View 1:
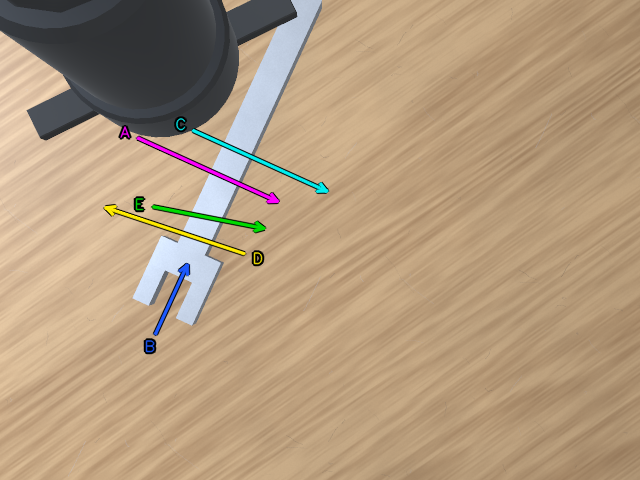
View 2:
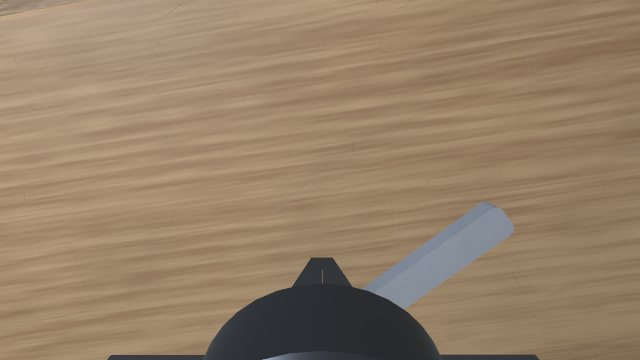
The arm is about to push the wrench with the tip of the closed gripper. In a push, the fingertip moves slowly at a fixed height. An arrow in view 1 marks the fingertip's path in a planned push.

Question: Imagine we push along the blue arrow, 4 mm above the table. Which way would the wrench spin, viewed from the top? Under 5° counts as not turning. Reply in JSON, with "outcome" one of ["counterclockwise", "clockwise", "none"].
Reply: {"outcome": "none"}
